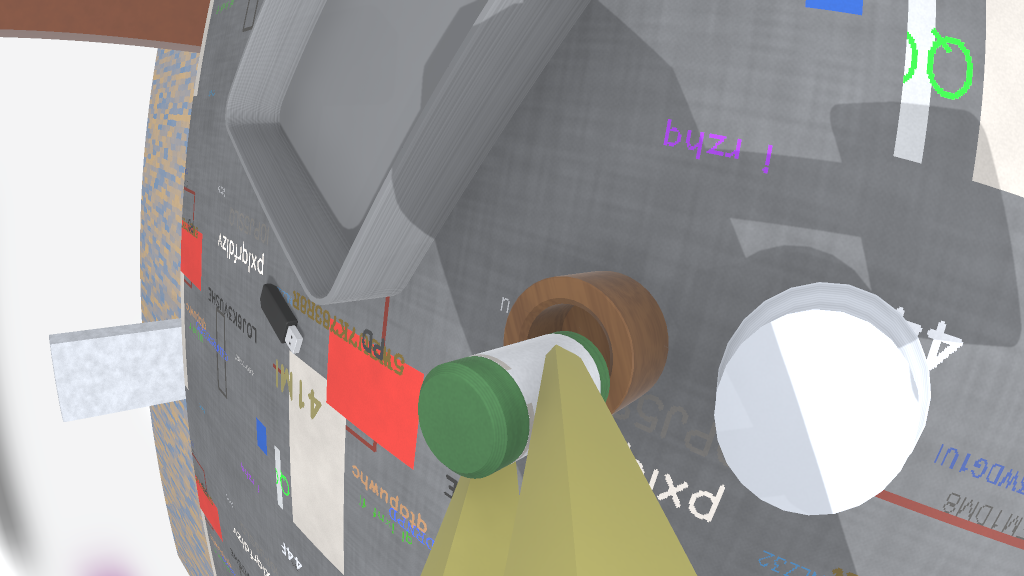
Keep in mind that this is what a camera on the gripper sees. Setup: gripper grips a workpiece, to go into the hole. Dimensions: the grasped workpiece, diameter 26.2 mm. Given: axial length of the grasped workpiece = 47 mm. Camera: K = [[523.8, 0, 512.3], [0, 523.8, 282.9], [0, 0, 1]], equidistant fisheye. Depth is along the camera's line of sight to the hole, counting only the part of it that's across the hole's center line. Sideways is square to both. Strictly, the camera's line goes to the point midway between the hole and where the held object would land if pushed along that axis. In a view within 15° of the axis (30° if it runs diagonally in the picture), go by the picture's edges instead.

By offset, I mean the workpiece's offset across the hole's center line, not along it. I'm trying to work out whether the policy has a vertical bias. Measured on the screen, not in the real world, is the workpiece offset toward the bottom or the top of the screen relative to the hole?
Bottom
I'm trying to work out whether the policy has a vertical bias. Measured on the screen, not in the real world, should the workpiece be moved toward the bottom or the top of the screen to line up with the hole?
Top
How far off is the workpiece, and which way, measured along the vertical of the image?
6.7 mm toward the bottom
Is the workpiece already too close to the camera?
Yes
